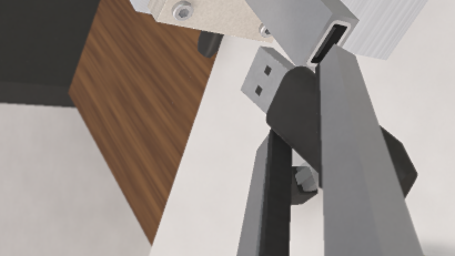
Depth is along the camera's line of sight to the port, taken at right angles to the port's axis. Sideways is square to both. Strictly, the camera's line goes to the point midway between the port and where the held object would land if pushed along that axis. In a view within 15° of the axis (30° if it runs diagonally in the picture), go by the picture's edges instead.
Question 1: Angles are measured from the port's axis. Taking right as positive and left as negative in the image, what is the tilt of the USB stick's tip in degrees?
-10°

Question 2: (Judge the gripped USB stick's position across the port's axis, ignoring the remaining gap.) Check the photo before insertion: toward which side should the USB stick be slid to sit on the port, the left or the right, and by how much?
The right, 17.7 mm

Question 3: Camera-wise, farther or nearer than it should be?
Nearer

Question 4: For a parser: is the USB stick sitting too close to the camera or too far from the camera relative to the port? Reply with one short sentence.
It is too close to the camera.
